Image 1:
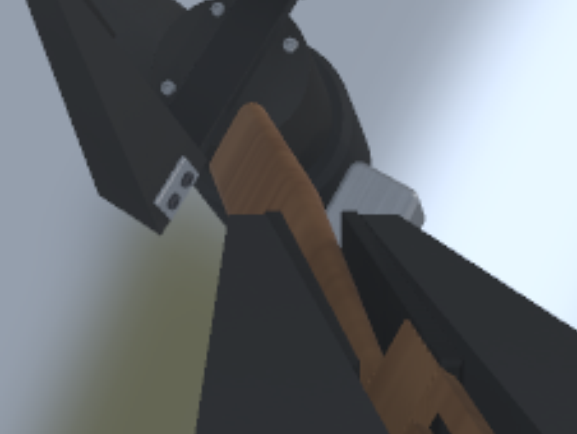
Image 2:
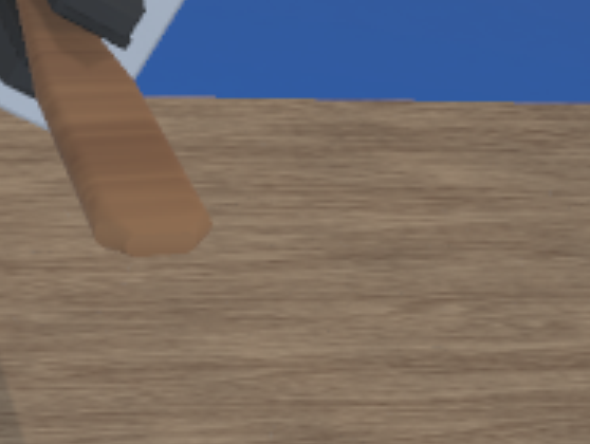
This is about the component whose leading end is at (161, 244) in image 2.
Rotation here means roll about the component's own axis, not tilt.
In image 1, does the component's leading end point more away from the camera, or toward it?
Away
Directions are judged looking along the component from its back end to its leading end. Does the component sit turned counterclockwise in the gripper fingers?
No
